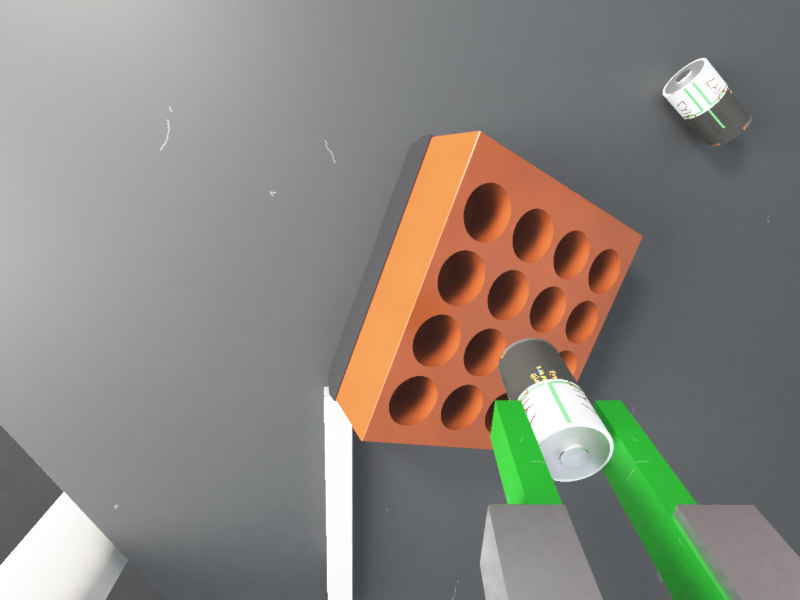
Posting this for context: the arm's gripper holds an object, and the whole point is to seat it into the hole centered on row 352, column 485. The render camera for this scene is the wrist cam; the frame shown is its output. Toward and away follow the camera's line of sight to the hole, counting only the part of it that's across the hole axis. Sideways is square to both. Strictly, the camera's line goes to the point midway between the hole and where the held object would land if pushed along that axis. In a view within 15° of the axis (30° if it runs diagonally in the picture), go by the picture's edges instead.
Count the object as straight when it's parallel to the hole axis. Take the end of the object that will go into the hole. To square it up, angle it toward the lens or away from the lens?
Toward the lens

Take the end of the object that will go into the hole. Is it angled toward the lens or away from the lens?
Away from the lens

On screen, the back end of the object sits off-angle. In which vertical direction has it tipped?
Down

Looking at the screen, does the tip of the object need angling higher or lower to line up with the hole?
Lower

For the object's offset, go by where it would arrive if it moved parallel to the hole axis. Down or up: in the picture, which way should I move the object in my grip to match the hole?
down

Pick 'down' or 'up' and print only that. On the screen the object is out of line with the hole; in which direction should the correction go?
down

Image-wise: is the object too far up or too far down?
Too far up

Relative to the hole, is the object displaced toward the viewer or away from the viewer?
Toward the viewer

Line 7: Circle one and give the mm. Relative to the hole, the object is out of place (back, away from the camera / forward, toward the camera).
Forward, toward the camera, 9.6 mm
